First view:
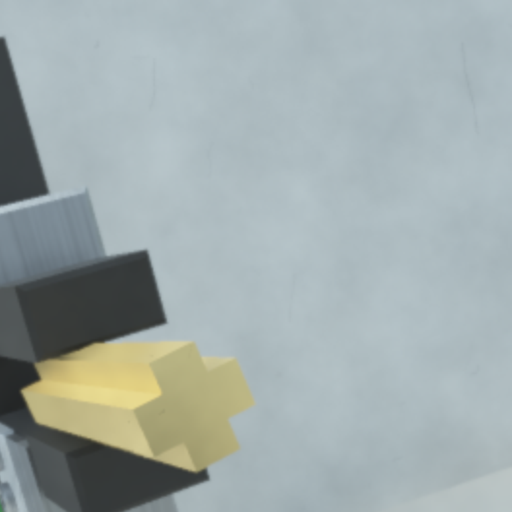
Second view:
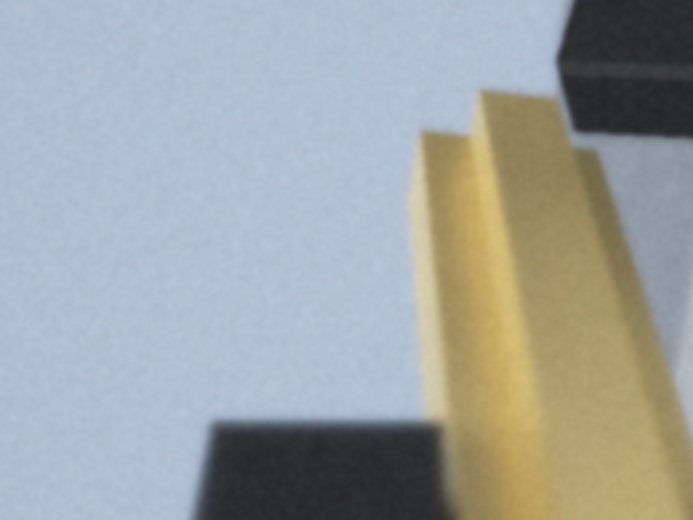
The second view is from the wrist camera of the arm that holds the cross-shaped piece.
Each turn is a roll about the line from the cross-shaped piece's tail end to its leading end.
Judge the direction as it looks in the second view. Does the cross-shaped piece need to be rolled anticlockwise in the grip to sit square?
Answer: Yes
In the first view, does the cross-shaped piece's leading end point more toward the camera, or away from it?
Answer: Toward
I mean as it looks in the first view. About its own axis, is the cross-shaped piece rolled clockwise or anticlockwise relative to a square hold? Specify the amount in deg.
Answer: Anticlockwise, 8°
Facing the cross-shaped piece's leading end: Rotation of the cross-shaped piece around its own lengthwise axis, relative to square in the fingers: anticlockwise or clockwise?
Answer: Anticlockwise
